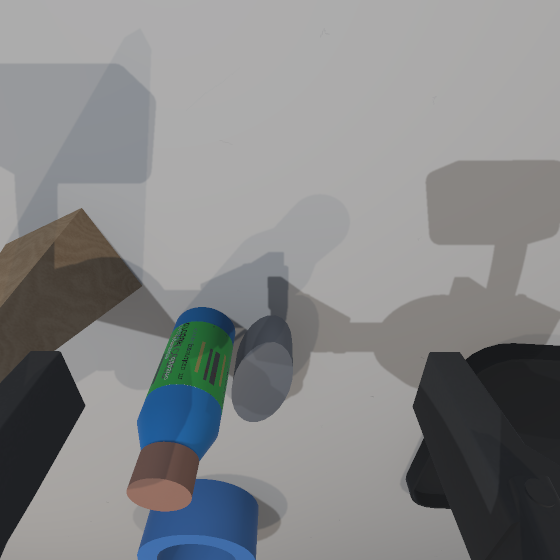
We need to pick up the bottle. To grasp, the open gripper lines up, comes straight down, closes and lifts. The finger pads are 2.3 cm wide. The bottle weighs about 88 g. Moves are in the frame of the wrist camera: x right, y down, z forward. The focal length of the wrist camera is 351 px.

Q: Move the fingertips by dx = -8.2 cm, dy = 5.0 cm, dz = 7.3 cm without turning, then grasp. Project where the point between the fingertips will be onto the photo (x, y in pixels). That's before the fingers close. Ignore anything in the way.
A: [93, 439]

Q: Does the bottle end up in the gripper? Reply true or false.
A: false
